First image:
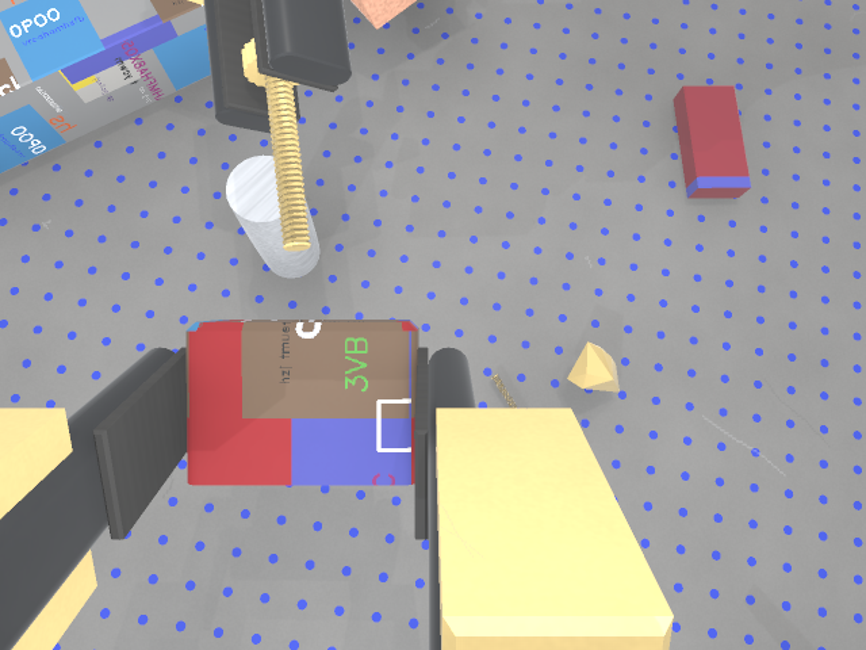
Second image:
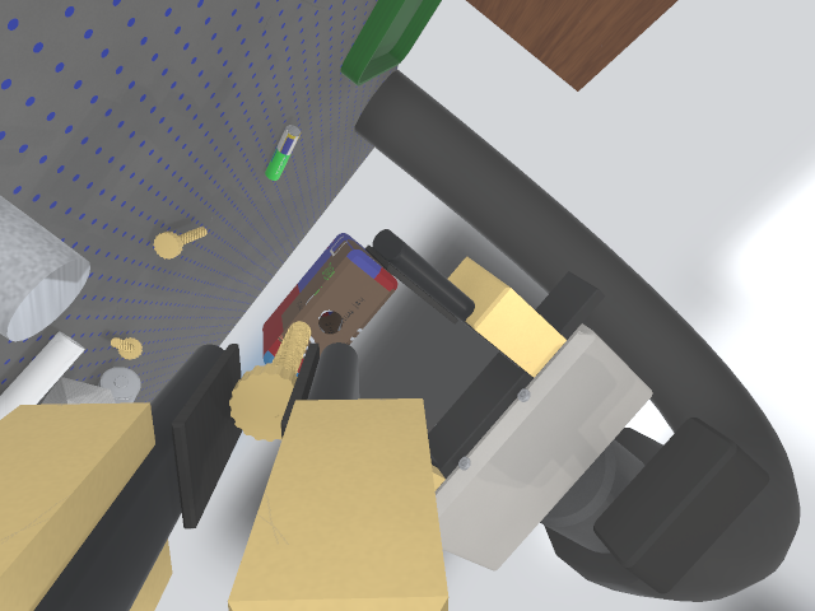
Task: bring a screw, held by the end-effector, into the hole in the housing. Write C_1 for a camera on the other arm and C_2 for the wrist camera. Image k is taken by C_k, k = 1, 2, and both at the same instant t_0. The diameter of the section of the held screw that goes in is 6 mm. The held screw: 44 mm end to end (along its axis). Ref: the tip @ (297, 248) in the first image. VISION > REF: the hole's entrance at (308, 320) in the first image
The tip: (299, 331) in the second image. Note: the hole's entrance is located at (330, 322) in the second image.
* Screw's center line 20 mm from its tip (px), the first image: (287, 157)
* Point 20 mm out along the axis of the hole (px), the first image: (307, 219)
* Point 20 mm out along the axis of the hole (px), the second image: (339, 346)
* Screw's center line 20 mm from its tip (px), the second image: (287, 360)
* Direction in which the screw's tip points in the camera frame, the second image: [-0.02, -0.27, 0.96]
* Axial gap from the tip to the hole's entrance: 15.1 mm
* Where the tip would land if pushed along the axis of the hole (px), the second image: (296, 314)
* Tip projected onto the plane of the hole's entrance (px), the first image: (297, 319)
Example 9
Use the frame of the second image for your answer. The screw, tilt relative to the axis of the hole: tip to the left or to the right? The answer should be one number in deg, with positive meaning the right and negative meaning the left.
11
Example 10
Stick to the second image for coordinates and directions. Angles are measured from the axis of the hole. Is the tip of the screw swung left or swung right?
It's swung right.
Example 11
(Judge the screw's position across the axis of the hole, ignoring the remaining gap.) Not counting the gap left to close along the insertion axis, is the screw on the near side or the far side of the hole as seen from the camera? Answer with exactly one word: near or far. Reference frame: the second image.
near
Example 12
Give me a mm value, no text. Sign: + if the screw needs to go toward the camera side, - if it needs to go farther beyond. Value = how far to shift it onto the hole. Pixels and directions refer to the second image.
-5.2
